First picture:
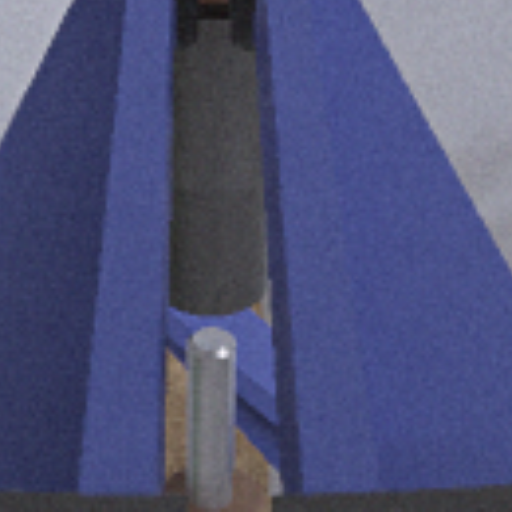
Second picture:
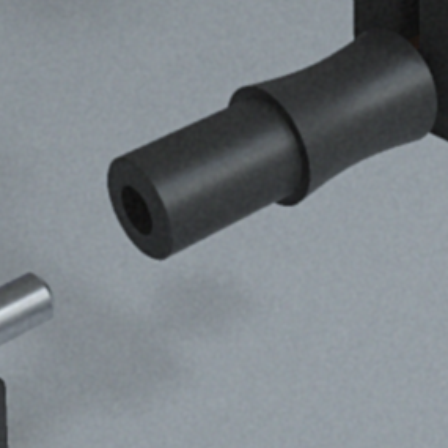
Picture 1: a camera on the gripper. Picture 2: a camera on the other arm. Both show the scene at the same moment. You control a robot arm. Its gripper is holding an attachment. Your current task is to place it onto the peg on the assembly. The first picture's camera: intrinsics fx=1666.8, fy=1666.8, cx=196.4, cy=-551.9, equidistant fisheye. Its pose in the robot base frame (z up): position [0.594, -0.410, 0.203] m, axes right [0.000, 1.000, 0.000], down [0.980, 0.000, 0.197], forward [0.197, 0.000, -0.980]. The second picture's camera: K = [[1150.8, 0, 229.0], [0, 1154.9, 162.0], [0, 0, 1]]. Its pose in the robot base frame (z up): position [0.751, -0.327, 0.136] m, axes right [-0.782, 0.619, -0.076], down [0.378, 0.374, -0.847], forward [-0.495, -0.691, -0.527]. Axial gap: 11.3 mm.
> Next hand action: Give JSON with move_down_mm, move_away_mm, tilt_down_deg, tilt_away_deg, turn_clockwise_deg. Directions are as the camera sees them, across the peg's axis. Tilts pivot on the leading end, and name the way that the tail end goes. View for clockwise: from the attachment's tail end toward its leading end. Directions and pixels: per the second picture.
{"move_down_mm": 3.2, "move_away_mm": 2.4, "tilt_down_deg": 0, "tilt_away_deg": 0, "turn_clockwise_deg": 0}
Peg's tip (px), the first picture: (211, 339)
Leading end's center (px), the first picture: (211, 283)
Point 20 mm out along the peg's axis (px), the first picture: (212, 190)
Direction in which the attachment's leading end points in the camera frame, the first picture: [0.00, 0.98, 0.20]
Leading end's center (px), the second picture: (136, 210)
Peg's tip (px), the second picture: (45, 293)
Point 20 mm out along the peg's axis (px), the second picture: (210, 209)
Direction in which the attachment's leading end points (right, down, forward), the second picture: [-0.78, 0.38, -0.50]
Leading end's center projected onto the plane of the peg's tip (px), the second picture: (37, 258)
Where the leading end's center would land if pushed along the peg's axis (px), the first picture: (210, 364)
